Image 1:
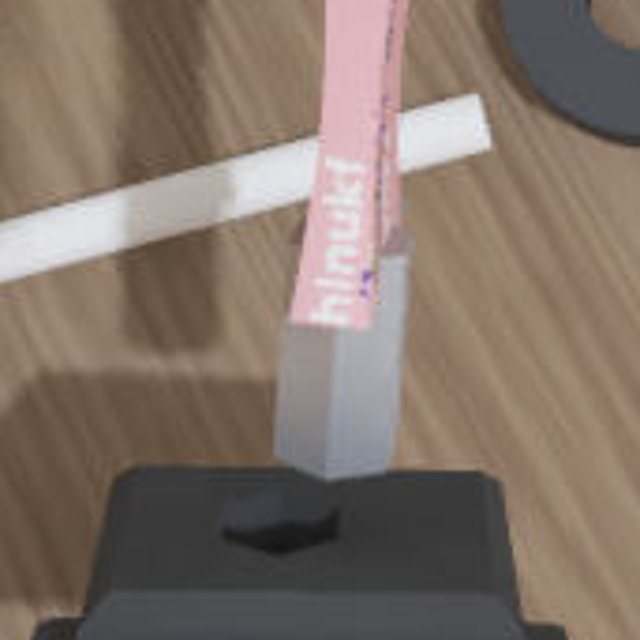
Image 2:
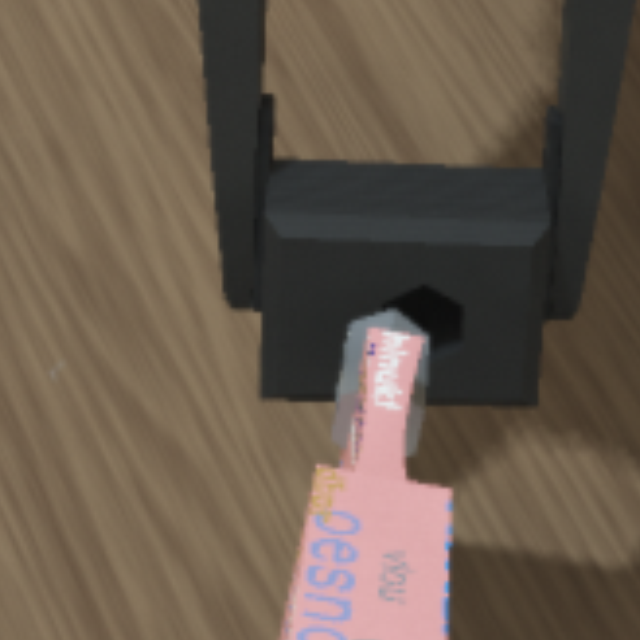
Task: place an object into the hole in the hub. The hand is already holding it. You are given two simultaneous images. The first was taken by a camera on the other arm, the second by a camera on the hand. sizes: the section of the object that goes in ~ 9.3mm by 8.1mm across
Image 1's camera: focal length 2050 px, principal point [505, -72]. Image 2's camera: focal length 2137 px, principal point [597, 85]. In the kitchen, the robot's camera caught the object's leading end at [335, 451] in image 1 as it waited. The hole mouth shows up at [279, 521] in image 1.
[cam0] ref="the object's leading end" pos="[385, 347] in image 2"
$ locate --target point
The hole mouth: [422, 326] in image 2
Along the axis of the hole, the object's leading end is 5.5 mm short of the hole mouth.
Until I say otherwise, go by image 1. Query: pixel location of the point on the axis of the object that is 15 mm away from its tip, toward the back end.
[350, 249]
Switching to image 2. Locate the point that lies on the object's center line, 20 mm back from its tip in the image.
[375, 447]
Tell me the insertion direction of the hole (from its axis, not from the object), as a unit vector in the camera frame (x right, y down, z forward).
[-0.08, -0.35, 0.93]
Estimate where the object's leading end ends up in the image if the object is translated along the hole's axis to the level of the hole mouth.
[386, 323]
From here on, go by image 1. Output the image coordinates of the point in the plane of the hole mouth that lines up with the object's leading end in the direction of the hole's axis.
[332, 524]
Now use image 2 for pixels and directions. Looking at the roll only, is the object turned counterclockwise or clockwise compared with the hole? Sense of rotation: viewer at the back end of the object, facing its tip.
Clockwise
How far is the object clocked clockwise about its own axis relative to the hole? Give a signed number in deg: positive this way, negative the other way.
9
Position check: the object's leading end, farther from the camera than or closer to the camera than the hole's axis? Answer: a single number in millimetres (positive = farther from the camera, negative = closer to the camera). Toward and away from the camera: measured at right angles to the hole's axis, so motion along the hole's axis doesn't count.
-0.4
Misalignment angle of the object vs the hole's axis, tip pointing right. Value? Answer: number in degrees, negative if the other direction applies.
2
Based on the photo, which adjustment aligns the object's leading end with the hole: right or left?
Right
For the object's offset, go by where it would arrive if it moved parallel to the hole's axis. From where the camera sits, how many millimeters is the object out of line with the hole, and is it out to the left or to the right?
3.7 mm, to the left
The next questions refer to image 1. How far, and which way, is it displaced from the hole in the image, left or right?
3.7 mm right
